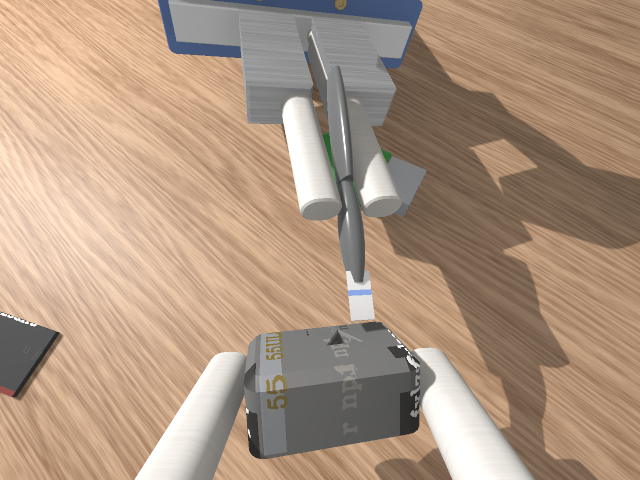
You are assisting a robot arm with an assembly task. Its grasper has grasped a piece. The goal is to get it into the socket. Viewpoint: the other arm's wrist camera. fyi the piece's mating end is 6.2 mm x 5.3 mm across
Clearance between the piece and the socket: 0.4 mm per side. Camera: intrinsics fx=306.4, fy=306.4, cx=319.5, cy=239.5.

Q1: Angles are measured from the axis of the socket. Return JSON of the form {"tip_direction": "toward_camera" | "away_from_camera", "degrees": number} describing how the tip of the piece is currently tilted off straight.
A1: {"tip_direction": "toward_camera", "degrees": 25}

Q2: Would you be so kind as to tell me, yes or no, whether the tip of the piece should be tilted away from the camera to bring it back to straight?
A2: Yes

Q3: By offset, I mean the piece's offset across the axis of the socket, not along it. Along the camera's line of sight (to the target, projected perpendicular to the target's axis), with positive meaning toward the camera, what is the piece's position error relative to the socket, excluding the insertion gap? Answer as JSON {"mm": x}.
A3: {"mm": -4.2}

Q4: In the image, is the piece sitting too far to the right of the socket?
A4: Yes

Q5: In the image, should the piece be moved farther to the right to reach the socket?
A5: No

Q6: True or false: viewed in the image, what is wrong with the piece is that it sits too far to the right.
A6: True

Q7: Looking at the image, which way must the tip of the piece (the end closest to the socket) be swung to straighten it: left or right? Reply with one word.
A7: left

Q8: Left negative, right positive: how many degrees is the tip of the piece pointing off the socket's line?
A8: 5°

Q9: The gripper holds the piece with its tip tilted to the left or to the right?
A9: The tip is tilted to the right.
